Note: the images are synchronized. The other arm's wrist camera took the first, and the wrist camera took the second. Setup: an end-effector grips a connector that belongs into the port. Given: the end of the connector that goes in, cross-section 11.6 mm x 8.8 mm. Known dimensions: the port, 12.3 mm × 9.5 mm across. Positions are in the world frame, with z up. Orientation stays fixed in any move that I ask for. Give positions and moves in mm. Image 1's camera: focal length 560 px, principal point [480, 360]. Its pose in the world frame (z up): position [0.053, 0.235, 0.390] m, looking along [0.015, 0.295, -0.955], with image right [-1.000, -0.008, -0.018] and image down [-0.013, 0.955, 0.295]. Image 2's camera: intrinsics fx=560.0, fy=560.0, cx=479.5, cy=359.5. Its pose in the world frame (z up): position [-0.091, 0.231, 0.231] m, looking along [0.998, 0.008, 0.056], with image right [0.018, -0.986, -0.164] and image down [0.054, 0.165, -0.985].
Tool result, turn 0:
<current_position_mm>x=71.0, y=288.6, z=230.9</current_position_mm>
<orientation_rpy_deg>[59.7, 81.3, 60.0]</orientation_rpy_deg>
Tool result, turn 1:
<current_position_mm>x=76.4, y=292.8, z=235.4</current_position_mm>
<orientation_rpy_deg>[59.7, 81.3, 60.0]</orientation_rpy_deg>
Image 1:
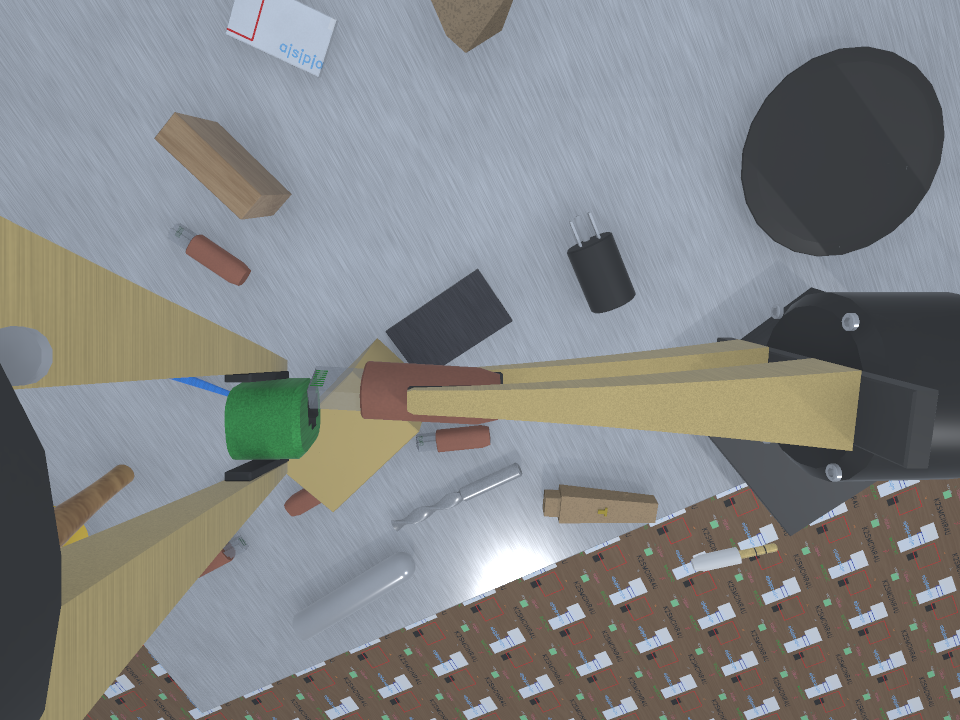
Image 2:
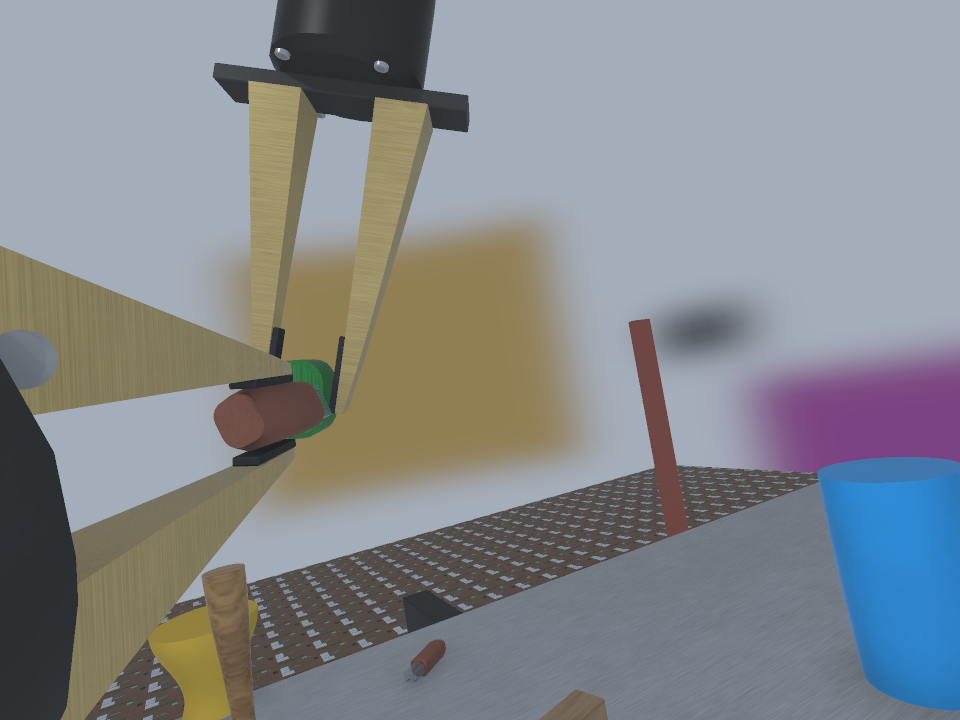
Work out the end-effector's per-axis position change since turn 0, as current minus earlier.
x=5.4, y=4.2, z=4.5

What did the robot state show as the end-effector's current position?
x=76.4, y=292.8, z=235.4

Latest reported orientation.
[59.7, 81.3, 60.0]

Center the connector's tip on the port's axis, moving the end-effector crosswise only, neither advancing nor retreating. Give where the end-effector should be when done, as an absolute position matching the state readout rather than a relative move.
x=76.5, y=300.0, z=234.7
